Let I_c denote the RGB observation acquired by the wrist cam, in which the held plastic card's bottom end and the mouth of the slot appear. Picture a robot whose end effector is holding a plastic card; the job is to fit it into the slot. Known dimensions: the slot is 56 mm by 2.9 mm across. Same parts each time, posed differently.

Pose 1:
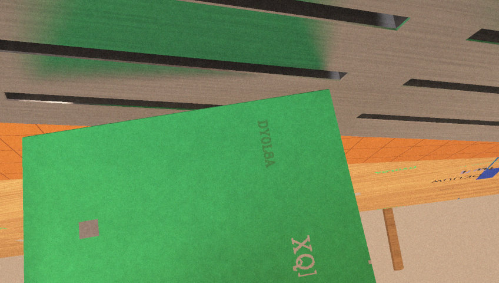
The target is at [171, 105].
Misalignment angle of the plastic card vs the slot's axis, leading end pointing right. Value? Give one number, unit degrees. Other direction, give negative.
-5
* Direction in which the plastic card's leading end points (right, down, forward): [-0.17, -0.94, 0.29]
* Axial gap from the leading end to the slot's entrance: 3.9 mm

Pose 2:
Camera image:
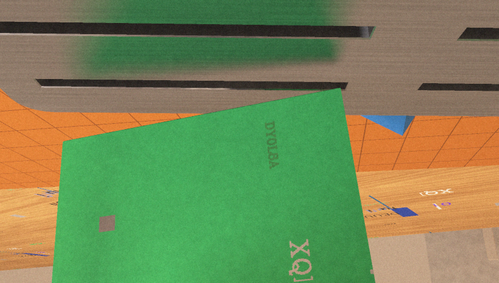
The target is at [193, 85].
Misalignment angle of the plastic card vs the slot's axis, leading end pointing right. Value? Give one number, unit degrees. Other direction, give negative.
-5
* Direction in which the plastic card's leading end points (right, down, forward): [-0.08, -0.93, 0.36]
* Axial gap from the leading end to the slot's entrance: 5.0 mm

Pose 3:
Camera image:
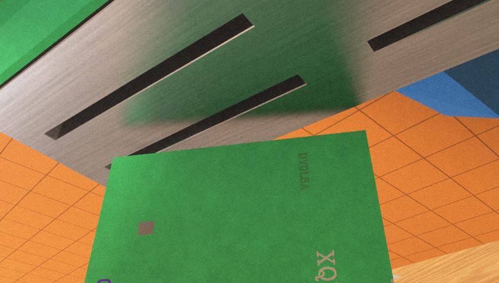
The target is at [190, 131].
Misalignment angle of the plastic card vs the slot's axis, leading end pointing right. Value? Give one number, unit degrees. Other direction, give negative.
-2
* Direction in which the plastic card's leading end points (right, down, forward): [0.01, -0.81, 0.59]
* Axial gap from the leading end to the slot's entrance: 3.6 mm

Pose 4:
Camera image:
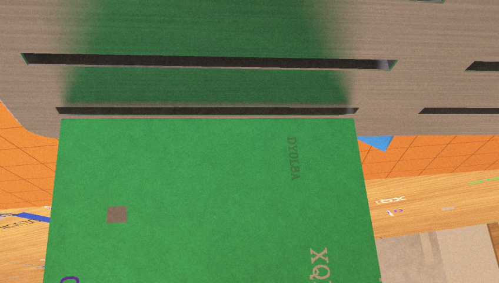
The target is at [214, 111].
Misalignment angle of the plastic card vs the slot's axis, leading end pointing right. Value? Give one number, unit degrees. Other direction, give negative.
0
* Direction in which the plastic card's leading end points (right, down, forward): [-0.06, -0.92, 0.38]
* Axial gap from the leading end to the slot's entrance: 1.4 mm

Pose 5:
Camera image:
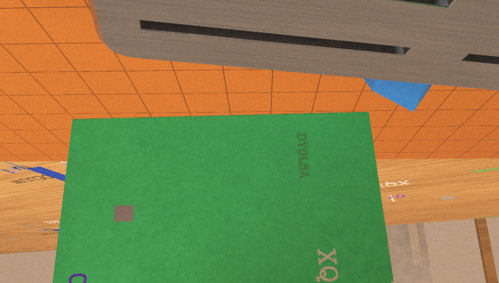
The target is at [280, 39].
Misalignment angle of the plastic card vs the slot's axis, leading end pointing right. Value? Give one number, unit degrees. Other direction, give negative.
-2
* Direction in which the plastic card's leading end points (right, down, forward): [-0.03, -0.93, 0.36]
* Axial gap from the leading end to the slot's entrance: 18.4 mm

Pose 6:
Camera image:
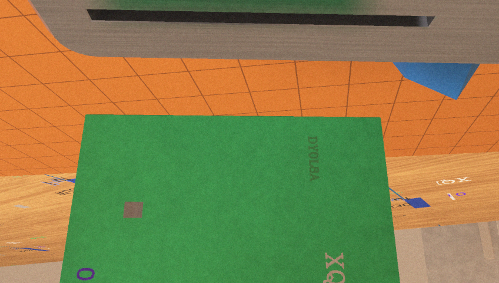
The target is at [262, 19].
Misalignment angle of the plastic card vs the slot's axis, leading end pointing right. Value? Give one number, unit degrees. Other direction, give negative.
0
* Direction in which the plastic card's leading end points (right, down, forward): [0.00, -0.93, 0.36]
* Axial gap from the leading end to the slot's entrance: 10.9 mm

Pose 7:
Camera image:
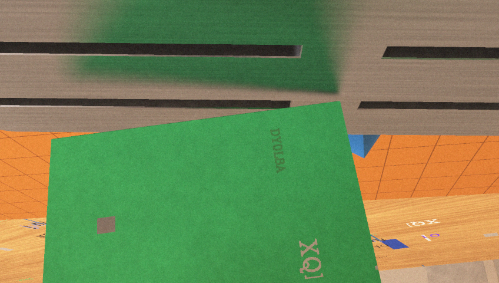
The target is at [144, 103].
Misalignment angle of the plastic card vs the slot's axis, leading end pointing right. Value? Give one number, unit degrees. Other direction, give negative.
-7
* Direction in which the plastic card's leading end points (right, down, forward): [-0.12, -0.92, 0.38]
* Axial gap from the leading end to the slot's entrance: 3.9 mm

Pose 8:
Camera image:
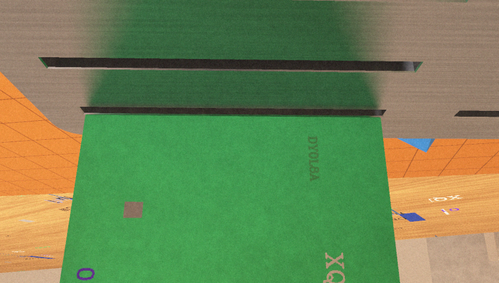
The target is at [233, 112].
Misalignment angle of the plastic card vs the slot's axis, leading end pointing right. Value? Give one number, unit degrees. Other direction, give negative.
0
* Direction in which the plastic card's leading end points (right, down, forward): [0.00, -0.93, 0.36]
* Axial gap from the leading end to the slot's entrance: 0.9 mm
